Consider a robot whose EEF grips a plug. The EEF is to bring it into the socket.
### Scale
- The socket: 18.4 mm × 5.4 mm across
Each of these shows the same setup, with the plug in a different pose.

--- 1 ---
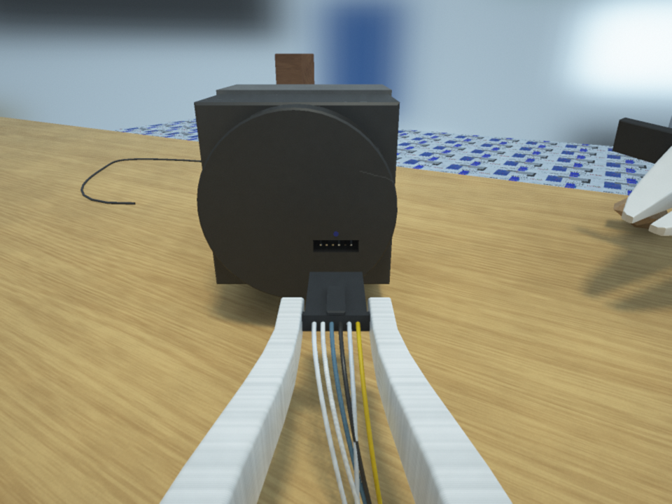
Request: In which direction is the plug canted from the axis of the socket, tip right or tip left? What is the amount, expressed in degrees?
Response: 0 degrees

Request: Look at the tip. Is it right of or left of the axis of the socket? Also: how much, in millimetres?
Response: 0.0 mm

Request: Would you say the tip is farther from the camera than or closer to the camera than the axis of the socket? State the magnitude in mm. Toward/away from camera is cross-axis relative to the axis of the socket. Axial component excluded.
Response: 0.0 mm

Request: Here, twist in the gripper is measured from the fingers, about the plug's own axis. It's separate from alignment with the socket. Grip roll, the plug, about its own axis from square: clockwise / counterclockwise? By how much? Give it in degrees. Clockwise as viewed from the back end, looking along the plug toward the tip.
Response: 0 degrees
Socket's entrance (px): (335, 246)

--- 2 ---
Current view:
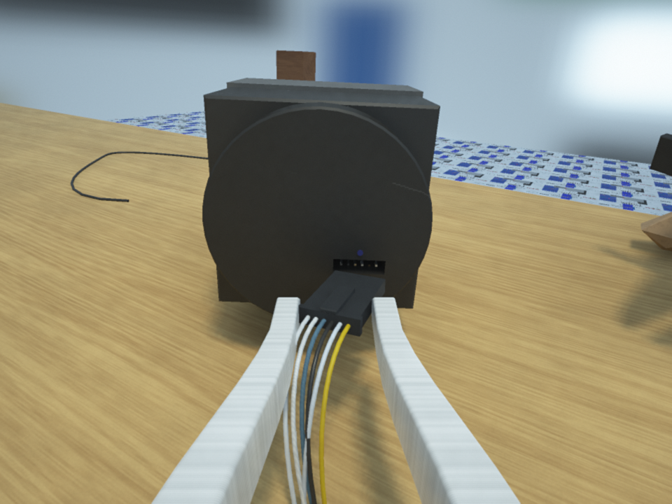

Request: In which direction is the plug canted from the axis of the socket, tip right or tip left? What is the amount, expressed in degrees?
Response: Right, 22 degrees

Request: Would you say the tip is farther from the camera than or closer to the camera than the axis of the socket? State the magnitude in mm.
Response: Farther, 2.4 mm

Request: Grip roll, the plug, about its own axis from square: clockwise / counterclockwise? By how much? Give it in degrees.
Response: 0 degrees
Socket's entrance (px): (359, 266)

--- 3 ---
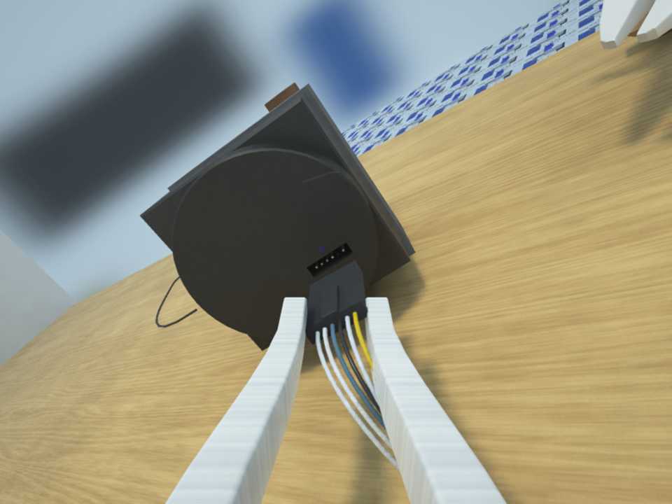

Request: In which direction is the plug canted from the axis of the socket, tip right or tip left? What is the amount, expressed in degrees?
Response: Right, 2 degrees

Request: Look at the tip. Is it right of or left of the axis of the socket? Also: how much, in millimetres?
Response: Right, 1.9 mm

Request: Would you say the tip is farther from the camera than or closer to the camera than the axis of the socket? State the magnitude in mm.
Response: Closer, 1.1 mm

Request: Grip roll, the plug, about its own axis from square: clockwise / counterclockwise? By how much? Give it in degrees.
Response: Counterclockwise, 31 degrees
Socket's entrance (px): (329, 260)

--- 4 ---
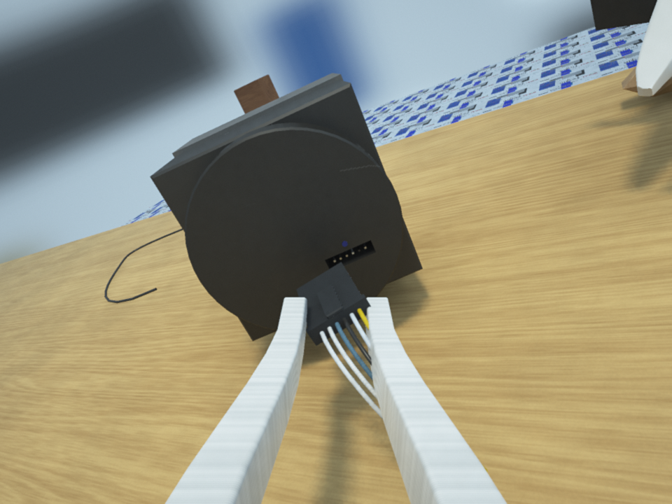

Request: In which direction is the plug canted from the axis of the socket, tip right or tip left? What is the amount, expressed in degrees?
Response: Left, 7 degrees

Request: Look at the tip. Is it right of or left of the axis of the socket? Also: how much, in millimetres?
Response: Left, 11.8 mm

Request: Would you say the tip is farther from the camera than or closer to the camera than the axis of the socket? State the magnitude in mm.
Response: Farther, 1.5 mm

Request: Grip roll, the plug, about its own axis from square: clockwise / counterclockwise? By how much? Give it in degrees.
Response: Counterclockwise, 29 degrees
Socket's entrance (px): (350, 256)

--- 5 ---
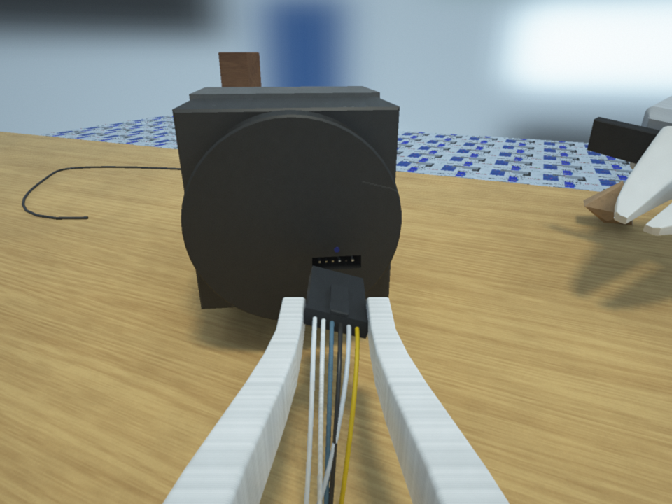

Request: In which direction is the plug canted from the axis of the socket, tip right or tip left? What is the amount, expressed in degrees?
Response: Right, 7 degrees

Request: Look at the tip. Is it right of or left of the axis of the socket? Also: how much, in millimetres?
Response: Left, 1.6 mm

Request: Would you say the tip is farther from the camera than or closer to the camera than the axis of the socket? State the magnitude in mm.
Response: Closer, 0.9 mm

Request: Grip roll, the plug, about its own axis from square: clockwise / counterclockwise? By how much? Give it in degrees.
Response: Clockwise, 16 degrees
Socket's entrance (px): (336, 263)

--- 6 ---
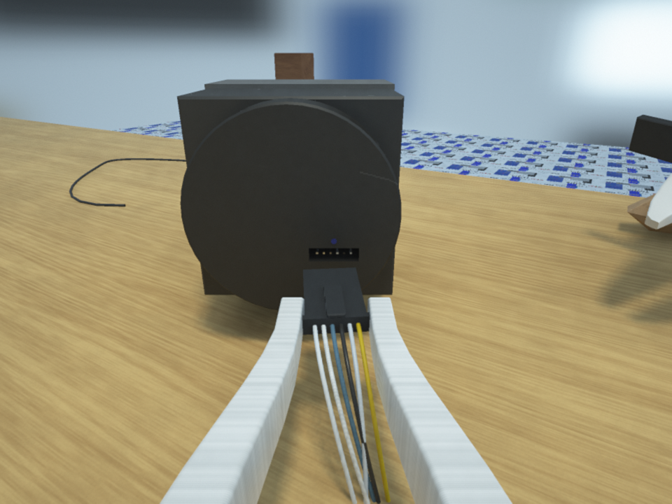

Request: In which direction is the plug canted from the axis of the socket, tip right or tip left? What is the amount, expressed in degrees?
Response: Left, 5 degrees

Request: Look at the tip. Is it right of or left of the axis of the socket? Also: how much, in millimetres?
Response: Left, 1.5 mm

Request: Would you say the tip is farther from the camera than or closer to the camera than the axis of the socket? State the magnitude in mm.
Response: Farther, 2.0 mm

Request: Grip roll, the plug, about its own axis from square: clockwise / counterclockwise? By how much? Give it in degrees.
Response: 0 degrees
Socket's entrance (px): (333, 254)

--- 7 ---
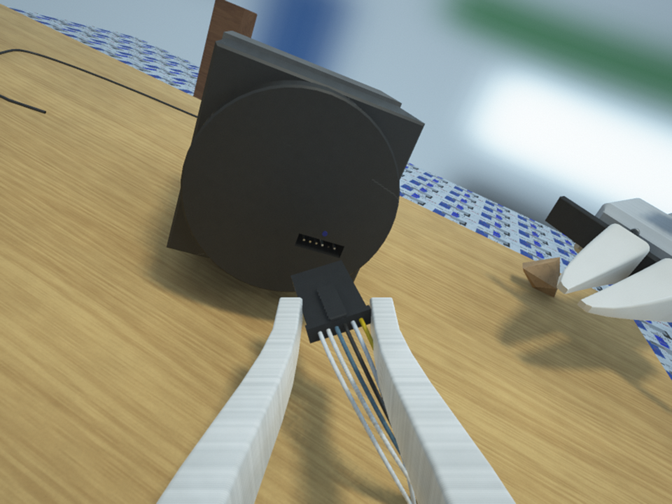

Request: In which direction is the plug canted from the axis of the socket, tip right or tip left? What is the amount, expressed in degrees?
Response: Left, 8 degrees

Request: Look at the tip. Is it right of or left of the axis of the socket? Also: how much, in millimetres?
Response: Left, 2.8 mm

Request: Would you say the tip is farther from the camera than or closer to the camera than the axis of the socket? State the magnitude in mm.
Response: Farther, 0.1 mm

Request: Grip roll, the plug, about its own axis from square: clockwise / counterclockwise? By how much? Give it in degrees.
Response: Counterclockwise, 10 degrees
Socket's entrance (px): (319, 246)
